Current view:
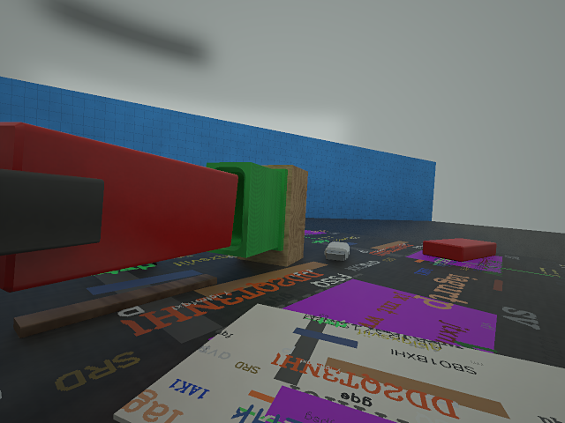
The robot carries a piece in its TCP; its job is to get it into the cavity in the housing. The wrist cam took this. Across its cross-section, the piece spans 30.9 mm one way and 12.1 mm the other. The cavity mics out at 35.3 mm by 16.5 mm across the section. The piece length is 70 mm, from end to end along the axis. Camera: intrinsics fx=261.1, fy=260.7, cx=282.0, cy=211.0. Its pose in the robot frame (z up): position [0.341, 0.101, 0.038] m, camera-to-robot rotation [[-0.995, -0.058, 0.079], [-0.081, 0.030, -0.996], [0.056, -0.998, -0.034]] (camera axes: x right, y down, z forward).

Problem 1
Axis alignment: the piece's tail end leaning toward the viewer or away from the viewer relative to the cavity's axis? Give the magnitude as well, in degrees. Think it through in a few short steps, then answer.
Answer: Tip at (223, 209)
30 mm back along its center line: (168, 208)
If it were straight, that would be at (168, 209)
The difference has a component of 0.1 px toward the viewer
At about 2.31 px/mm, that's 0.1 / 2.31 = 0.0 mm
Its tail end leans asin(0.0 / 30) = 0° that way
Answer: 0°
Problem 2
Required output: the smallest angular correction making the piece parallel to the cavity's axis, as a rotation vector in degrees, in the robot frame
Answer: [-1, 0, 0]
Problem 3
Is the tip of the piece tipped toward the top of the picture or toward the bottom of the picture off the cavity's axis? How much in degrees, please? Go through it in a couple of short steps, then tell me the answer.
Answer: Tip at (223, 209)
30 mm back along its center line: (168, 208)
If it were straight, that would be at (168, 209)
The difference has a component of 1.3 px toward the top of the picture
At about 3.07 px/mm, that's 1.3 / 3.07 = 0.4 mm
Its tail end leans asin(0.4 / 30) = 1° that way, so its tip points toward the bottom of the picture
Answer: 1° down
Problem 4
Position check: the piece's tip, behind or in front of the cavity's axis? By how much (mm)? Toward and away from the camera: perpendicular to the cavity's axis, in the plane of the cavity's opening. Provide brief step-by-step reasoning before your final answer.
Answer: Tip at (223, 209), cavity at (225, 208)
Gap along the axis ≈ 9.8 mm
Pushed straight in, it lands at (236, 209)
Its miss has a component of 10.8 px toward the viewer
Scale that way ≈ 1.8 px/mm
Offset = 10.8 / 1.8 = 6.0 mm
Answer: 6.0 mm in front
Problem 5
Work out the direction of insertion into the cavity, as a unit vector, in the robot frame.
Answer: [-0.31, -0.95, 0.00]
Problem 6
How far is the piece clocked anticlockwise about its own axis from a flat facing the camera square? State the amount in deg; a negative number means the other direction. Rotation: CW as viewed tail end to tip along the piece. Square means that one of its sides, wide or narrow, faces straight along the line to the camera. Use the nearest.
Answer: -6
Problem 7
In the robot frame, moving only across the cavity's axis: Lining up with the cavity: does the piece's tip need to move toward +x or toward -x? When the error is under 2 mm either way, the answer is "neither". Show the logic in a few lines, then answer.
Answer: Move toward the bottom of the picture ≈ -0.5 mm, along [-0.06, 0.02, -1.00]
Move away from the viewer ≈ 6.0 mm, along [0.95, -0.31, -0.06]
x: -0.5 × -0.06 + 6.0 × 0.95 = 5.7 mm
Answer: +x
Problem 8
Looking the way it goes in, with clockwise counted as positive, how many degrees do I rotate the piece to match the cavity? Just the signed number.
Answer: -4
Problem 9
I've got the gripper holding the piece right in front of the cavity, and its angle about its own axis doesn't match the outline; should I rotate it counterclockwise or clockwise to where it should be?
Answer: Rotate it 4° counterclockwise.
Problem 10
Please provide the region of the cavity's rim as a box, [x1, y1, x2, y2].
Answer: [209, 171, 242, 247]
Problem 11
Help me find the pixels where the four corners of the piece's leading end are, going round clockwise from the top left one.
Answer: (217, 175), (237, 176), (230, 244), (210, 240)
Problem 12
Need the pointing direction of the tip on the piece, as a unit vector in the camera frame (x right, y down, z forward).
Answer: [0.39, 0.00, 0.92]
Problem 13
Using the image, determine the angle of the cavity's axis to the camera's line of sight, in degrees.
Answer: 35
